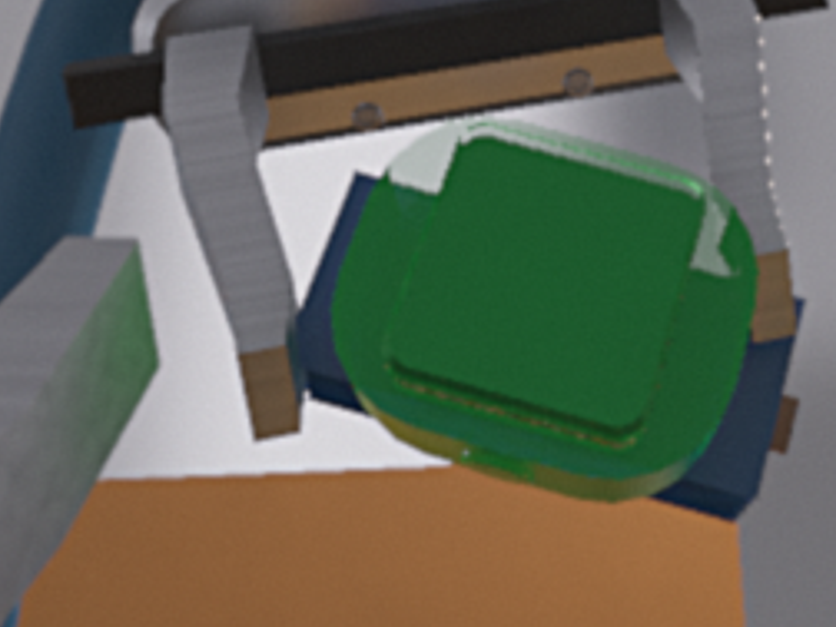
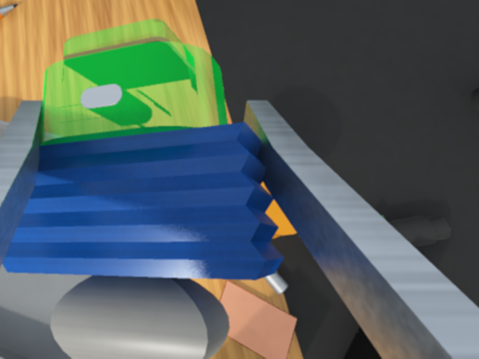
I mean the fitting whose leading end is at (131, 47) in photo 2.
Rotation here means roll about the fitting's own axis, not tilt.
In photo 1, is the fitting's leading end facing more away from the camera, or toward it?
toward
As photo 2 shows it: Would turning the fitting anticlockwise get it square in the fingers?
no
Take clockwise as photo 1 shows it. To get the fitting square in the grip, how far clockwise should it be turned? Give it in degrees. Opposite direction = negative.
-27
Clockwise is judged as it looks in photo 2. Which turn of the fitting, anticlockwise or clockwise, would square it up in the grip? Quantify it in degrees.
27° clockwise
